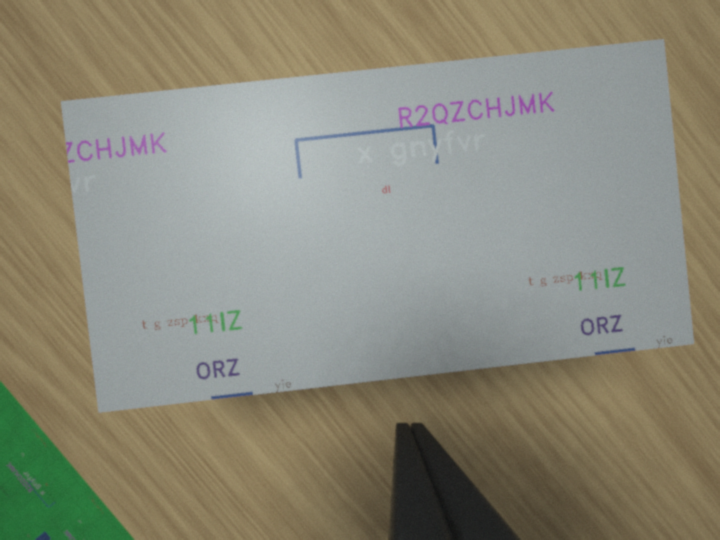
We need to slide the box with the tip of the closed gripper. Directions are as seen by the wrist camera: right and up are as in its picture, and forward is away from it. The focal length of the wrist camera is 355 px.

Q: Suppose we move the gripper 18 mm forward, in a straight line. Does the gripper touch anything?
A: No.
